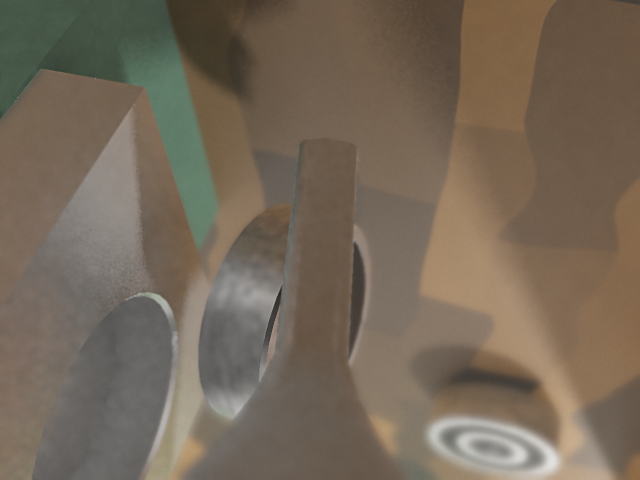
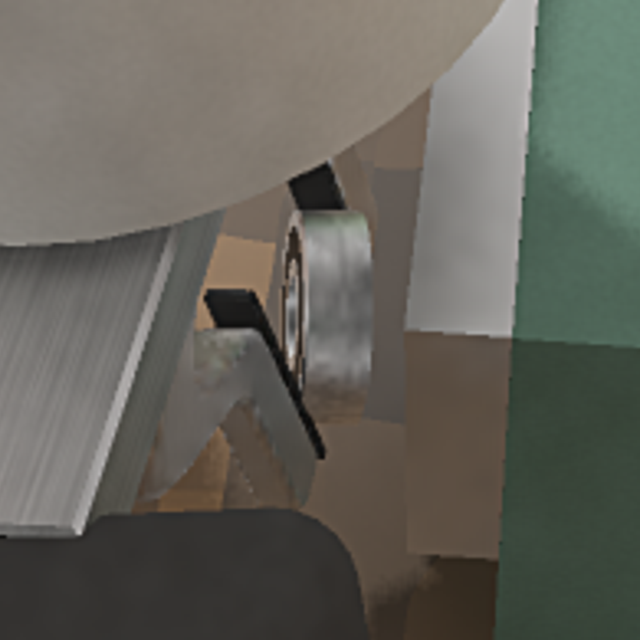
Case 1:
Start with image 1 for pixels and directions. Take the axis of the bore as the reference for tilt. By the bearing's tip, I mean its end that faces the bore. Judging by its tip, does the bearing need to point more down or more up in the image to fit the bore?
down
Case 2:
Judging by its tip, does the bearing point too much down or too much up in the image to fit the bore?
up
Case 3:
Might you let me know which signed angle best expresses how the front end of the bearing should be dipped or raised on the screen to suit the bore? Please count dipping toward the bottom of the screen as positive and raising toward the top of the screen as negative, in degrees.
+4°
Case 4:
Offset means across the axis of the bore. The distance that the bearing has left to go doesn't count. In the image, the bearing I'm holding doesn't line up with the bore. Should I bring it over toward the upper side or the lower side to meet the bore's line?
lower
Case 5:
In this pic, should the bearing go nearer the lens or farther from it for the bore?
Nearer
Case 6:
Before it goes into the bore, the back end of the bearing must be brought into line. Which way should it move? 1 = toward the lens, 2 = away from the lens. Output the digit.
2
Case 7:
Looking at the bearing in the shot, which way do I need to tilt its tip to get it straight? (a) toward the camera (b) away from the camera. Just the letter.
a
